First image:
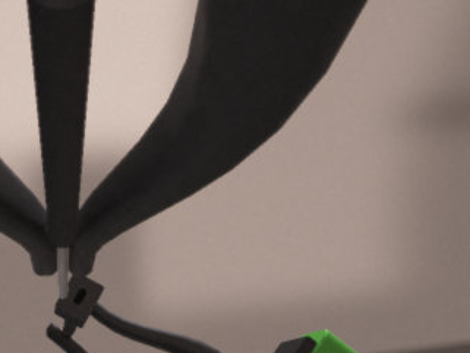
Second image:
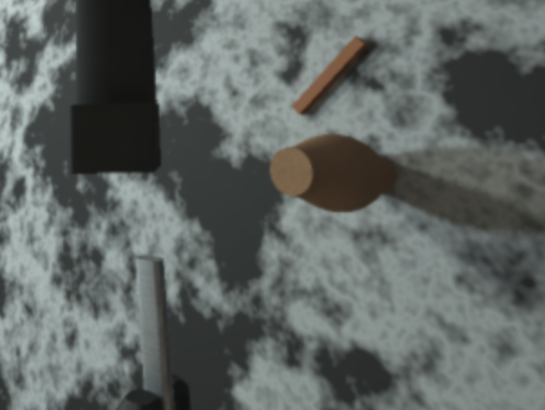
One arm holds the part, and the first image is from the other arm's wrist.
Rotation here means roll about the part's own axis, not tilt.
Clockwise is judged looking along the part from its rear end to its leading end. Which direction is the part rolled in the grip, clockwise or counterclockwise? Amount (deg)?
clockwise, 10.2°
